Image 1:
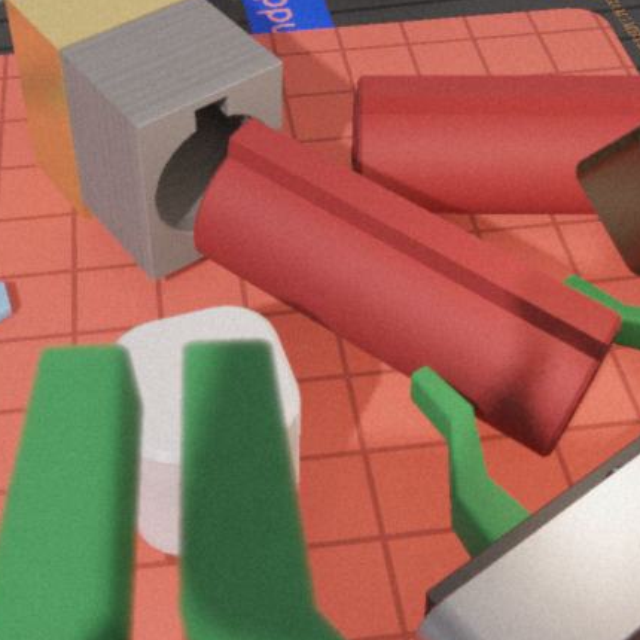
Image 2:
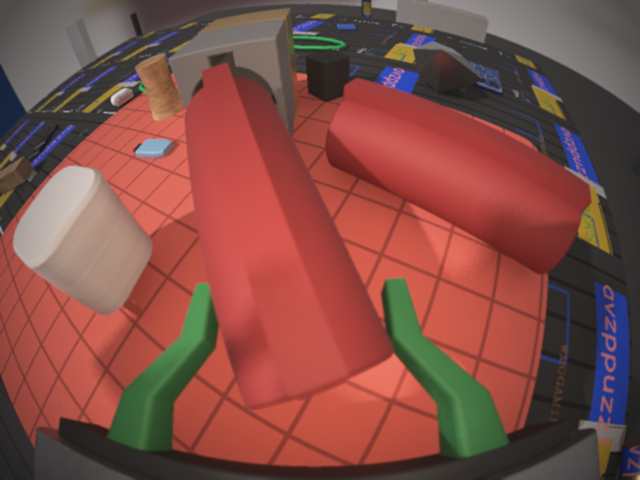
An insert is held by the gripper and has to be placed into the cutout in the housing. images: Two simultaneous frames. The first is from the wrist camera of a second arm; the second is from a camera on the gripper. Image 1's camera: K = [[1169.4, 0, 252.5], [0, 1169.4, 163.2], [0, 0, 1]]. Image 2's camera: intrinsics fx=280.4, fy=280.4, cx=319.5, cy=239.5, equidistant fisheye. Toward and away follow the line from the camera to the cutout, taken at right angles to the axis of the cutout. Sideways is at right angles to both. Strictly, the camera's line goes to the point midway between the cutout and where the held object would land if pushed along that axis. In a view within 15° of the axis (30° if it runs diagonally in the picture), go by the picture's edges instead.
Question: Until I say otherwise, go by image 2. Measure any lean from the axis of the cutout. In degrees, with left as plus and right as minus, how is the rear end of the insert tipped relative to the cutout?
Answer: -21°

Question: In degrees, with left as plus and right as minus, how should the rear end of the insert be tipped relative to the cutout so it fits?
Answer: +21°

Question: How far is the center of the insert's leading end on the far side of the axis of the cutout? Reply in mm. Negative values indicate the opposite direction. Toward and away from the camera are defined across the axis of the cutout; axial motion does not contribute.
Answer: 0.0
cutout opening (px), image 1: (216, 175)
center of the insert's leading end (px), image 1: (232, 191)
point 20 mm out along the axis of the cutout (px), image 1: (257, 215)
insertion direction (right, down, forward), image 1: [-0.58, -0.54, 0.62]
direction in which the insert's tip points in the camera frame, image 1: [-0.82, -0.45, 0.35]
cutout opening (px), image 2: (233, 106)
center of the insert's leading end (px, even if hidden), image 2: (229, 115)
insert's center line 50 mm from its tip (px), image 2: (255, 202)
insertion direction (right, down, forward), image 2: [-0.02, -0.83, 0.55]
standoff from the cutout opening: 8.0 mm
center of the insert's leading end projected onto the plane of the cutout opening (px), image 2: (233, 106)
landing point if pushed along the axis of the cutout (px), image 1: (216, 176)
